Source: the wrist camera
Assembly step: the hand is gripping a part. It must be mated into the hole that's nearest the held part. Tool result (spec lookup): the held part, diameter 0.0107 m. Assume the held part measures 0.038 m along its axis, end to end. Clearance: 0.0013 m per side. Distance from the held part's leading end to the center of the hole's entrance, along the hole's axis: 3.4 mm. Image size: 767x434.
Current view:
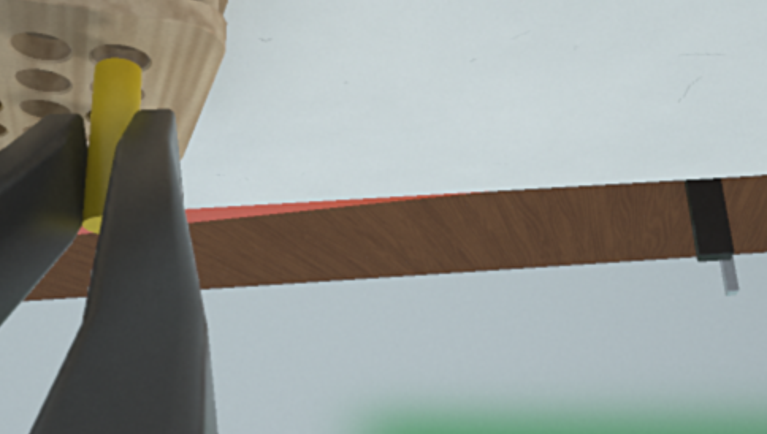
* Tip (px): (118, 71)
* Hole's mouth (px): (120, 59)
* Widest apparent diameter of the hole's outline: 58 px
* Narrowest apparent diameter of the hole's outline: 26 px
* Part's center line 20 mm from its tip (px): (113, 149)
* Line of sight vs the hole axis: 63 degrees
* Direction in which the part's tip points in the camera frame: [-0.04, -0.91, 0.41]
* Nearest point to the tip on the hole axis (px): (118, 72)
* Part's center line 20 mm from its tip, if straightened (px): (109, 152)
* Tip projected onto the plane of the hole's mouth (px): (119, 57)
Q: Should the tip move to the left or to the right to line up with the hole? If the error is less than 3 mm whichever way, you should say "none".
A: none
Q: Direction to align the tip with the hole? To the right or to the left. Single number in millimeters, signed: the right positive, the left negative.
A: 0.2
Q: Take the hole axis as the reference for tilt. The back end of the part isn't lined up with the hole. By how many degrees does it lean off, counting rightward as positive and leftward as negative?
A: +2°
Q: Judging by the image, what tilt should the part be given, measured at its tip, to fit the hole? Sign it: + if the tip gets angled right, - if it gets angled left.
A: 2°
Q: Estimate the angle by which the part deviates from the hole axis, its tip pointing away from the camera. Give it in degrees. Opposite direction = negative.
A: 6
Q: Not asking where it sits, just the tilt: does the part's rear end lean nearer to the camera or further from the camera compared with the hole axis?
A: Nearer
